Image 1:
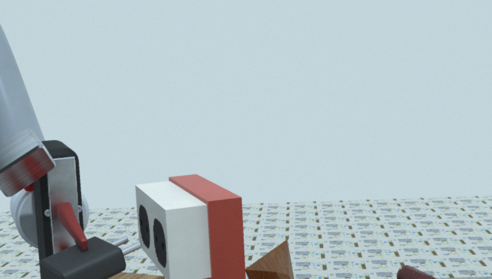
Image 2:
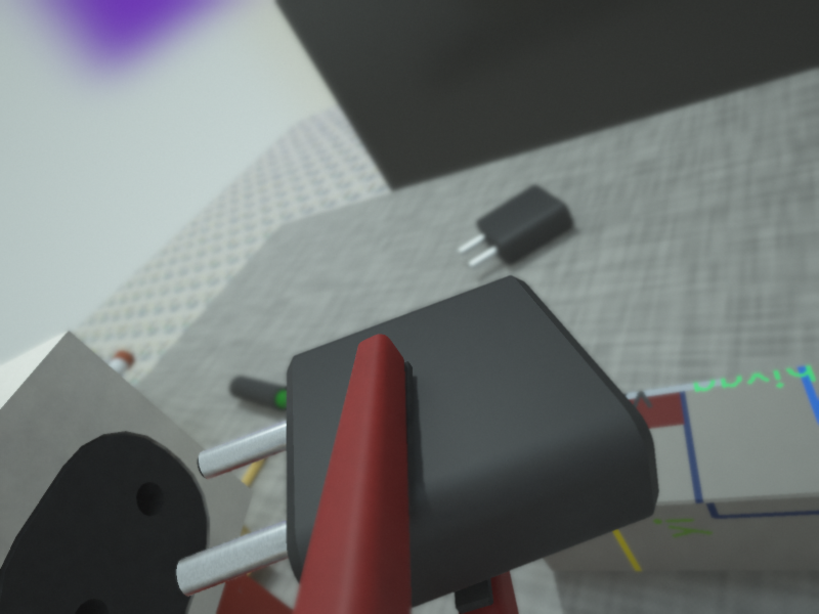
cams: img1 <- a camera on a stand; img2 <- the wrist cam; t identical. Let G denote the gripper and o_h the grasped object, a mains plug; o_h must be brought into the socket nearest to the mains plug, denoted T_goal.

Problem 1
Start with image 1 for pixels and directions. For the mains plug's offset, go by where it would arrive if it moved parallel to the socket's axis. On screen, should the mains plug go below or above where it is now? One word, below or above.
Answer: below
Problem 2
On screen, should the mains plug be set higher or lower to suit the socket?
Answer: lower
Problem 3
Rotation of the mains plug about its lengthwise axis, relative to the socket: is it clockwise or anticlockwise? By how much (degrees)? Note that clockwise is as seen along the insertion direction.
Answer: 2 deg clockwise
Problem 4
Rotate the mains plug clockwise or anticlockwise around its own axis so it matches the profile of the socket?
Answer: anticlockwise
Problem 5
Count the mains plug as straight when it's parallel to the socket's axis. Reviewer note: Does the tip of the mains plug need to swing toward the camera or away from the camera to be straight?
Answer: The tip needs to swing 12° toward the camera.
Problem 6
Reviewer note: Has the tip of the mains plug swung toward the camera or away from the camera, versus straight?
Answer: The tip has swung 12° away from the camera.
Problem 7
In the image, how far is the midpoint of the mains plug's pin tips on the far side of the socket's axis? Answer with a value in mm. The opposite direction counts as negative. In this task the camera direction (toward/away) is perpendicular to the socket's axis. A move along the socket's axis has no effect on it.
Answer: -0.6
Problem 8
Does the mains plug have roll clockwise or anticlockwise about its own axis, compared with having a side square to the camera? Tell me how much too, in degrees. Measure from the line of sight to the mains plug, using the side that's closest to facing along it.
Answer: 22 deg clockwise
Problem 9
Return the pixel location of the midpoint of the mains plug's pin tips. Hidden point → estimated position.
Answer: [133, 241]
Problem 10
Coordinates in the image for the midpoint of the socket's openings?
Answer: [159, 242]
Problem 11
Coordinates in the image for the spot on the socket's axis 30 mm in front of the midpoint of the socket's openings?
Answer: [113, 249]
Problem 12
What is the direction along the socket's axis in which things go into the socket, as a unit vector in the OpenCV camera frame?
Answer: [0.94, -0.09, 0.34]
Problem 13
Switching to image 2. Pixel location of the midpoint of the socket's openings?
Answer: [123, 554]
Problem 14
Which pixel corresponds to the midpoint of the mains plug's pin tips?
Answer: [193, 516]
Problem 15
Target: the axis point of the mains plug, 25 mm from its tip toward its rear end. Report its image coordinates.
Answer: [365, 451]
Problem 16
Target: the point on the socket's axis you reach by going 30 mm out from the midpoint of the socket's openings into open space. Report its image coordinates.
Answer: [284, 503]
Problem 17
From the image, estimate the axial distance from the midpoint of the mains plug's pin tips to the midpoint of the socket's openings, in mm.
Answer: 17.0
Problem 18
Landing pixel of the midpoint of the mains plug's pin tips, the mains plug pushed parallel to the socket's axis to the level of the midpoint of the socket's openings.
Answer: [106, 544]
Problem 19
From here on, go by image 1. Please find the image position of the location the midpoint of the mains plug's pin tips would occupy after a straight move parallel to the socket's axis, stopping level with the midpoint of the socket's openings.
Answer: [159, 237]
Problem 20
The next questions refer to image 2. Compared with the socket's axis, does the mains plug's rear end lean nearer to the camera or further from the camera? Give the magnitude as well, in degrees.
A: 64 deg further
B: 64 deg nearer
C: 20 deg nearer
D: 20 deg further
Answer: D
